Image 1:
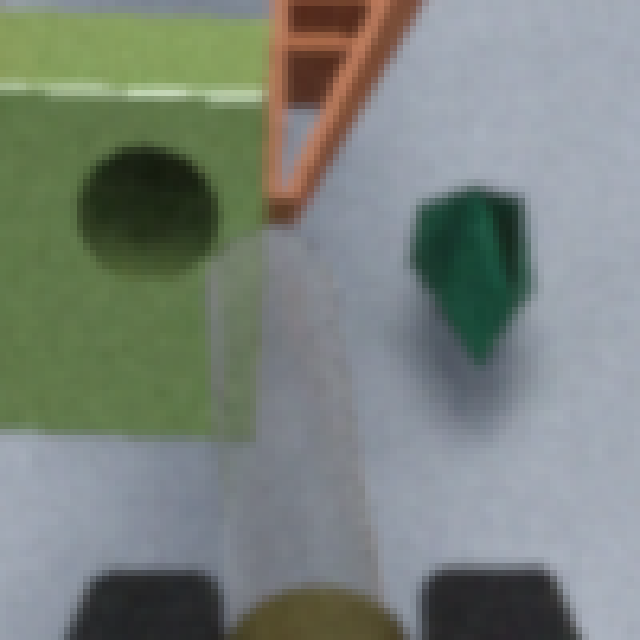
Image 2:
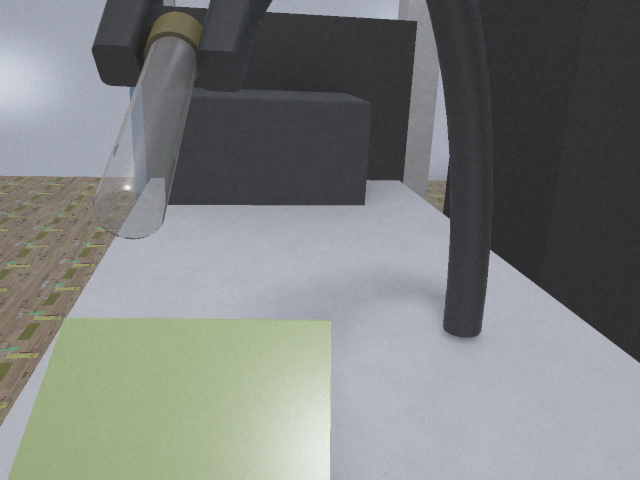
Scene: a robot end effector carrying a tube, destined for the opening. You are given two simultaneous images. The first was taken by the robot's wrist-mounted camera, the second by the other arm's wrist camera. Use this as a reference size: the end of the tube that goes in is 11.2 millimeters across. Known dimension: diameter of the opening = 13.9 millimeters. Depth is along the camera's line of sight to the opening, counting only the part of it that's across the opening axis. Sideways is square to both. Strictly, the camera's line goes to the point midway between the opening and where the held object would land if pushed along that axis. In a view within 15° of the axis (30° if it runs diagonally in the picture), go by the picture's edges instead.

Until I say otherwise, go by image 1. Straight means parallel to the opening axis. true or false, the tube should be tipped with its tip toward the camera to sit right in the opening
false

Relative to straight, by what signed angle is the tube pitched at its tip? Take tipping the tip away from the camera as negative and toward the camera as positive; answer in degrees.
+8°

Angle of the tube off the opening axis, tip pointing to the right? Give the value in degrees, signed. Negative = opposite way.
-6

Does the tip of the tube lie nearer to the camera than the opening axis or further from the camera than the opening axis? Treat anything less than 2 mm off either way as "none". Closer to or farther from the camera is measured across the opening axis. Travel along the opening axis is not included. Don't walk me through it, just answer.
nearer

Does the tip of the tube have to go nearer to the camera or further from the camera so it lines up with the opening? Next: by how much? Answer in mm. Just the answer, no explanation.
3.6 mm further
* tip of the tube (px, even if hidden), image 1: (268, 282)
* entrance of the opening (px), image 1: (148, 215)
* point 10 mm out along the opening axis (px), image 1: (140, 247)
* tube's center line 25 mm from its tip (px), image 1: (286, 428)
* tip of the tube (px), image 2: (127, 215)
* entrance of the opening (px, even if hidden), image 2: (179, 364)
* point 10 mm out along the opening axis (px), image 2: (191, 302)
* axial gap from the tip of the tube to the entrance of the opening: 24.9 mm
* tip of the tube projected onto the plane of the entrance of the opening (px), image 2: (83, 356)
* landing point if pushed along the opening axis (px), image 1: (274, 199)

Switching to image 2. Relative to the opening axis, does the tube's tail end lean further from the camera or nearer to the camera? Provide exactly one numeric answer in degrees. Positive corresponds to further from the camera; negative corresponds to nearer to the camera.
+9

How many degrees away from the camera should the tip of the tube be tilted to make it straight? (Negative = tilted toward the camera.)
9°
